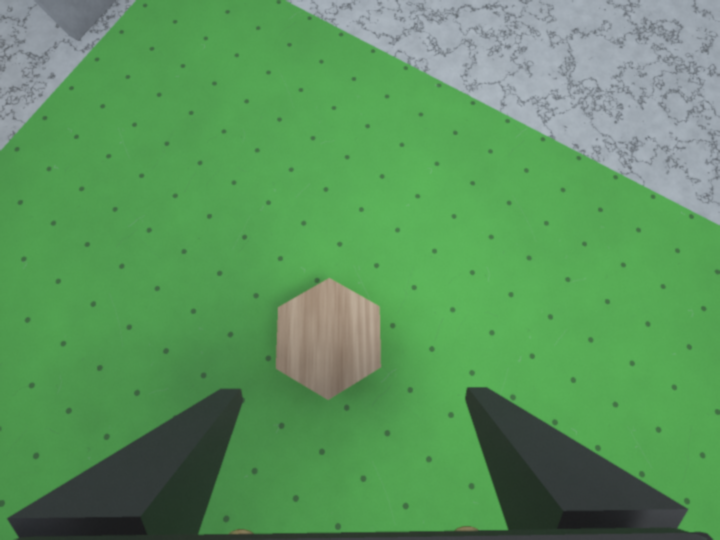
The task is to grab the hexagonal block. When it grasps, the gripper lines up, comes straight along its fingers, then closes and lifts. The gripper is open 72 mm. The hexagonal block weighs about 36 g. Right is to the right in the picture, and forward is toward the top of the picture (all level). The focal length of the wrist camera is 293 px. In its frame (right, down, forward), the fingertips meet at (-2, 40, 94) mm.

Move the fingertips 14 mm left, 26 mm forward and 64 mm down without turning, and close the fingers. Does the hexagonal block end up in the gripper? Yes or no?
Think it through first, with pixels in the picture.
Open fingertips: (264, 316) and (395, 316)
Their height above the table: 16 mm
Way in: clear.
The fingers overlap it by 12 mm from their tips.
Width at the pads: 52 mm
Once gripped, the pads press on it head-on.
Weight: about 36 g
Center of mass: (330, 335)
The pads can hold that.
Answer: Yes

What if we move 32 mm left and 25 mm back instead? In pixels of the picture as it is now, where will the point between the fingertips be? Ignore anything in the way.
(250, 479)

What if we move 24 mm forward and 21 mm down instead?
(354, 319)

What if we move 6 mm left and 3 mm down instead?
(335, 391)

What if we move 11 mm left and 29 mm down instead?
(329, 376)
